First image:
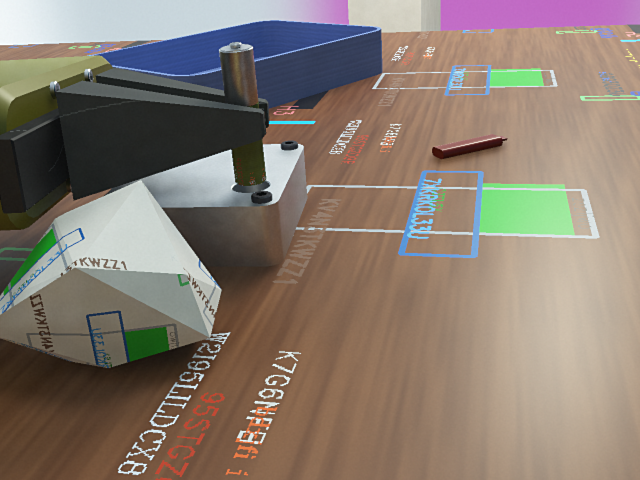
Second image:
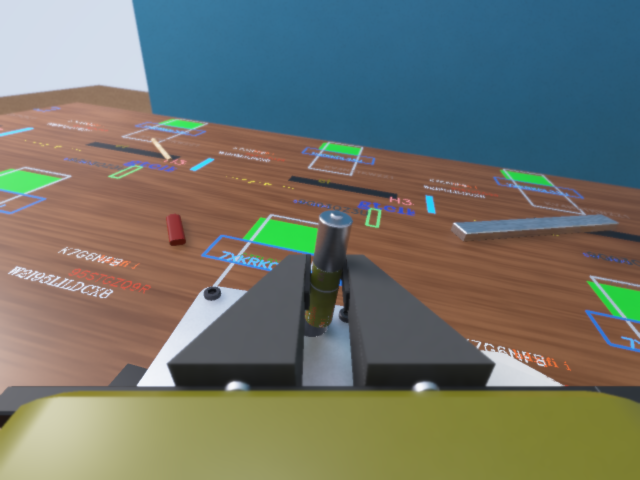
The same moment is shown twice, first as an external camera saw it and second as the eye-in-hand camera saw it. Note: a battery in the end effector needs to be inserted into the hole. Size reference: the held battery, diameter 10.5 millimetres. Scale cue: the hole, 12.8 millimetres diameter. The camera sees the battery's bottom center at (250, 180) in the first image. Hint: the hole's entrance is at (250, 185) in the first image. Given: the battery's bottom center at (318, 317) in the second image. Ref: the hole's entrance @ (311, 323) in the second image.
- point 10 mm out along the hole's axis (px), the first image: (247, 157)
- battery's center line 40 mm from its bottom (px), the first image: (237, 60)
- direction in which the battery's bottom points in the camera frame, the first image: [0.07, 0.89, 0.45]
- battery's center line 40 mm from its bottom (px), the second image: (334, 228)
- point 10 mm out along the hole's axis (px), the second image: (313, 304)
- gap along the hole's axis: 2.7 mm
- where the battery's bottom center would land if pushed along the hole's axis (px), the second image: (318, 322)
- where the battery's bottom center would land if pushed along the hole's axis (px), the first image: (251, 188)
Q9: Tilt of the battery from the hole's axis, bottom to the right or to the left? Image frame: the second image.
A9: left
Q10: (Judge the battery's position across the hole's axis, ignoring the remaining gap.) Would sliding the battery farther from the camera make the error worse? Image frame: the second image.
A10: Yes
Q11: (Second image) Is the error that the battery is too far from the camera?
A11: Yes
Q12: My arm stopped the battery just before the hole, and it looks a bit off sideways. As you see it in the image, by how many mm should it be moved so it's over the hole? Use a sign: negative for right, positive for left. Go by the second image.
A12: +2.5 mm
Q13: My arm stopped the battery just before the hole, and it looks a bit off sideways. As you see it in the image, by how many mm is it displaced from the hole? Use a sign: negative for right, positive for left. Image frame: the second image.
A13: -2.5 mm
